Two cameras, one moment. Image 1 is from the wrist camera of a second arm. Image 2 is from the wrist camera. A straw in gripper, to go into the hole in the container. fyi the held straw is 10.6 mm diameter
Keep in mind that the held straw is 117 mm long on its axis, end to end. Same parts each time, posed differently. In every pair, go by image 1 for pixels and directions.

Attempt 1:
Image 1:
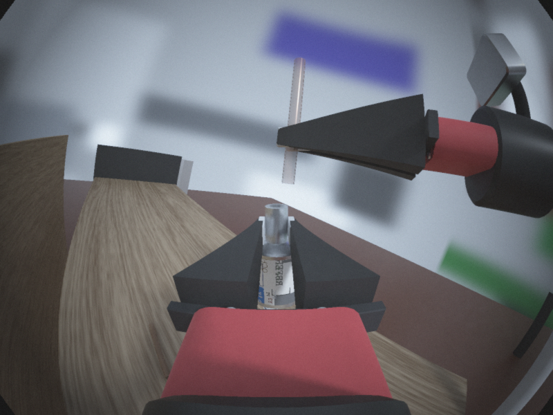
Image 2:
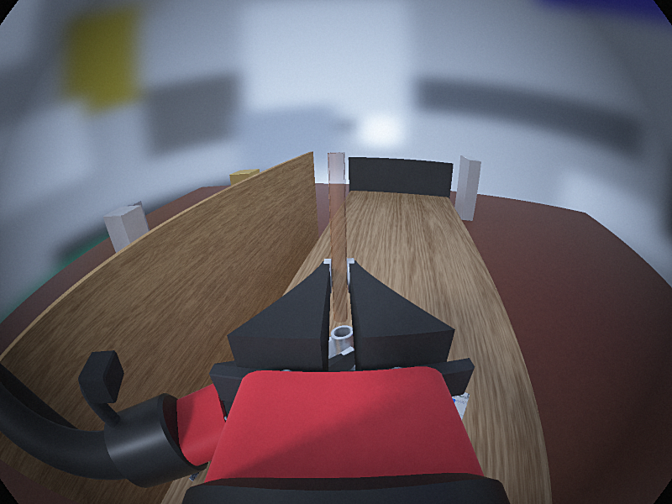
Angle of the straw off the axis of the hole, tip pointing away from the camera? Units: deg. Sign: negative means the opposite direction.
-6
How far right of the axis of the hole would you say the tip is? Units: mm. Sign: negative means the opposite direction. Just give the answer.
+9.4
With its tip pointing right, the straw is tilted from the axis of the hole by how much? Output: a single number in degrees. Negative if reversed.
-6
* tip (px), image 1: (287, 183)
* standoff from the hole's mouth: 19.1 mm

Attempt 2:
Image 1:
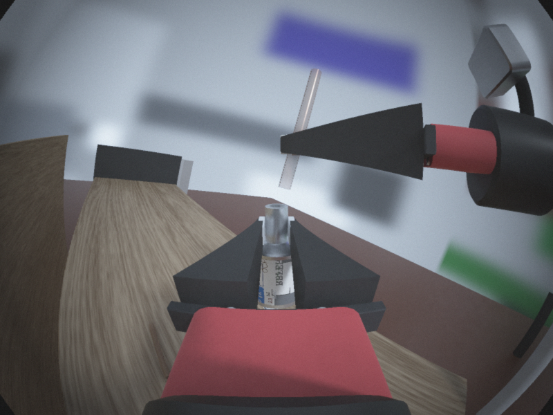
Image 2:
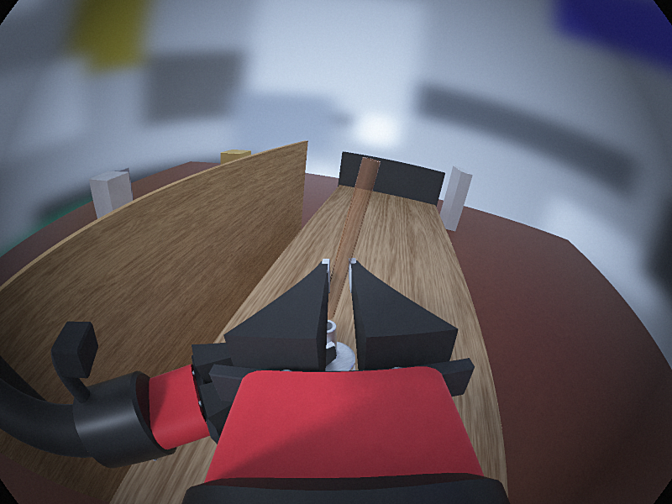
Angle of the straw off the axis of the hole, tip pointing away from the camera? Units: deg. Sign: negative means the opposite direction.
-8
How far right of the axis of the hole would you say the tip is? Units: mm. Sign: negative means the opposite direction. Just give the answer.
+6.5
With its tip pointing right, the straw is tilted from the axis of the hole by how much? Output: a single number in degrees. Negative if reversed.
-15
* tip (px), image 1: (284, 188)
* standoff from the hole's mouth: 14.8 mm

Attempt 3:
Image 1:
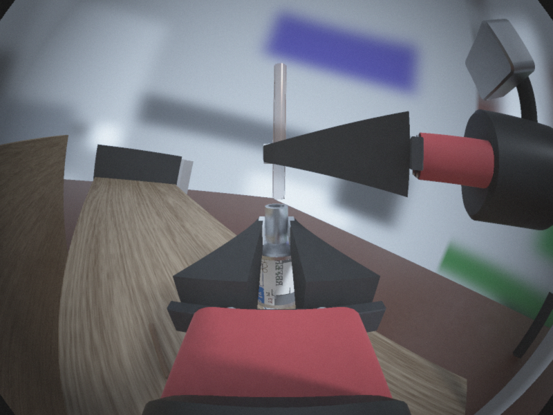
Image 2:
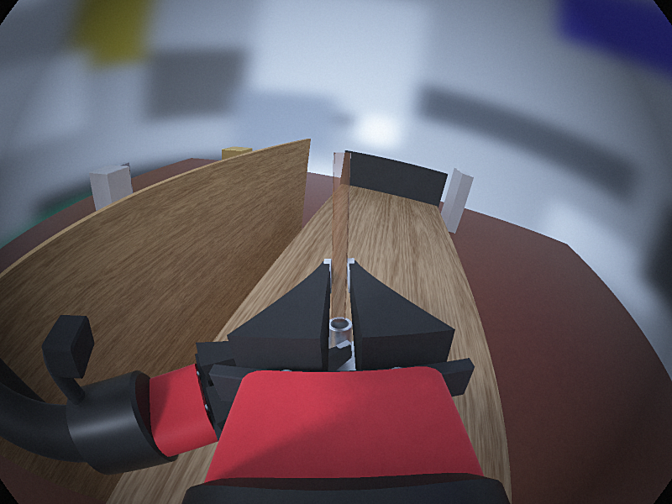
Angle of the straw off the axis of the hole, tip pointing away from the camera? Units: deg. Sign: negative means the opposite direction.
-1
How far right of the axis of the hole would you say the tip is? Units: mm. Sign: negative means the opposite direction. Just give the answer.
+1.7
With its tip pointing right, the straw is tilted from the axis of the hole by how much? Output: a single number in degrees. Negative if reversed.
-1
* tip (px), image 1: (278, 198)
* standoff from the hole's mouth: 6.6 mm

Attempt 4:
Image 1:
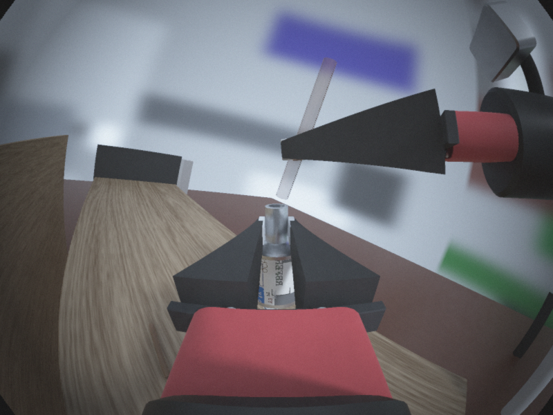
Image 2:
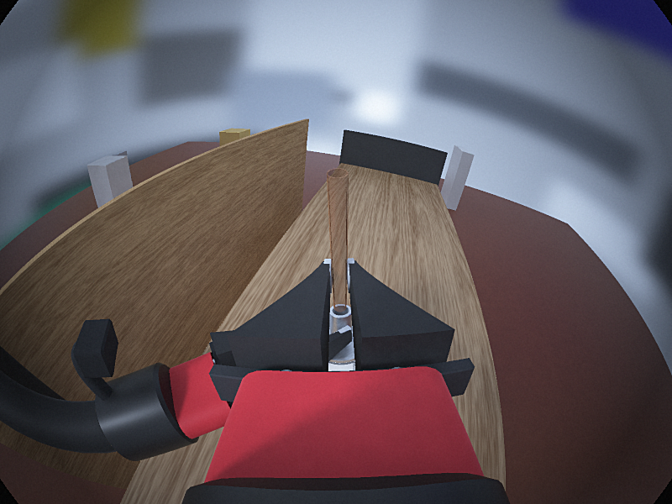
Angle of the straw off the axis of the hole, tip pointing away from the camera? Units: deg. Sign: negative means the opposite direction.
+12
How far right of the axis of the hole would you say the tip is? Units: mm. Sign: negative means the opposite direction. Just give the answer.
+4.6
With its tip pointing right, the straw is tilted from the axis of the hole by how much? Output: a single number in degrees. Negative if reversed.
-18
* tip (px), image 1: (281, 196)
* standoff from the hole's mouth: 8.3 mm

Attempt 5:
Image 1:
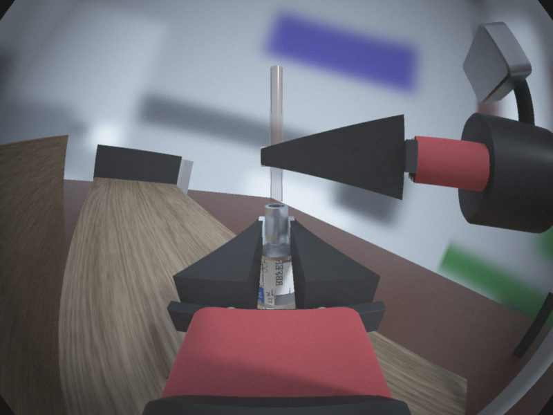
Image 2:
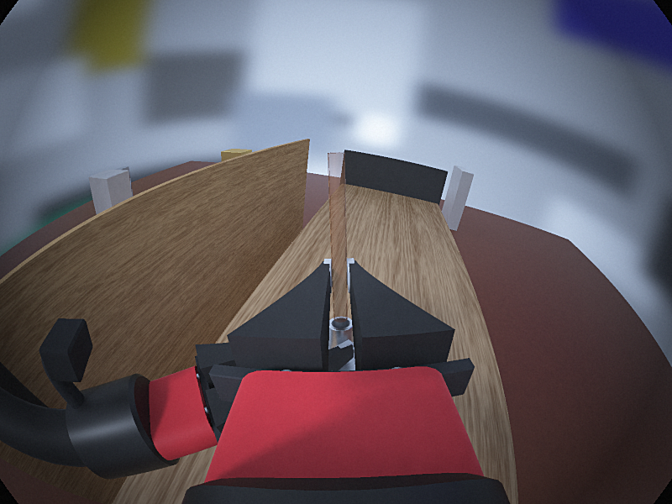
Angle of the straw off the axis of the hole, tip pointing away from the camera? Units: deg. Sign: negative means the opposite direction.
0
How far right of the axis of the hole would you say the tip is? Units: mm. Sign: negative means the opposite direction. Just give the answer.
0.0
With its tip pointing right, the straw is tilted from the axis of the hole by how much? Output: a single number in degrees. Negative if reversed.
0
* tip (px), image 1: (276, 200)
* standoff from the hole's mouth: 4.2 mm

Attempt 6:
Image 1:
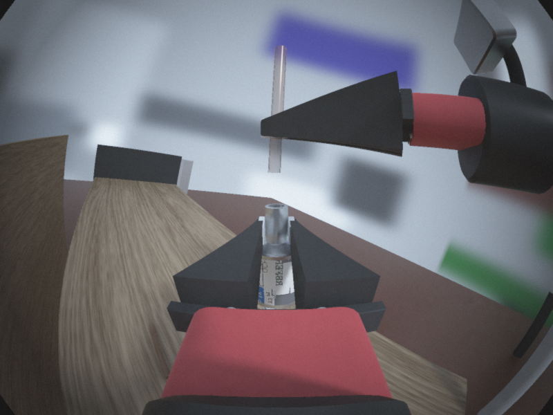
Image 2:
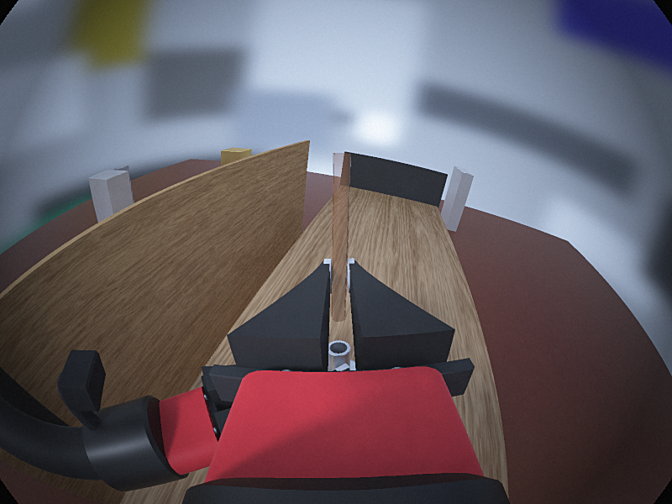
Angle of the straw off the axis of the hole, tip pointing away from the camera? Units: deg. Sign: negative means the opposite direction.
-1
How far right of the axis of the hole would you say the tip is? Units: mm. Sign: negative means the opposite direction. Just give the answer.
-1.9
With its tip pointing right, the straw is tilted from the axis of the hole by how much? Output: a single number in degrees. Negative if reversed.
-3
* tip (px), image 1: (274, 172)
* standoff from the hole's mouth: 27.9 mm
